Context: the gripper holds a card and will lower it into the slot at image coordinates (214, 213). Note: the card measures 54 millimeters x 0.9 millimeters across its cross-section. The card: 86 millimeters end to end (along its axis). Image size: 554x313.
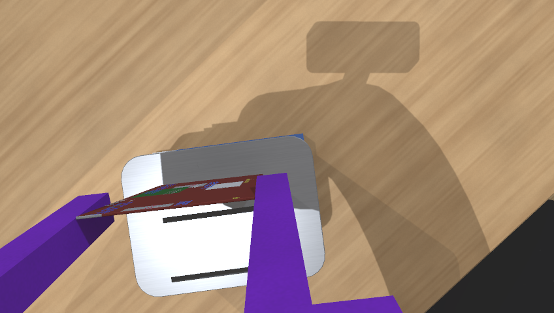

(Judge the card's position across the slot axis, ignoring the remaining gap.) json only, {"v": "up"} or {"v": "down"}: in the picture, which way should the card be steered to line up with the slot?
{"v": "down"}

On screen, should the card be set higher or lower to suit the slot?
lower

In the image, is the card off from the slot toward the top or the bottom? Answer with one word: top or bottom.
top
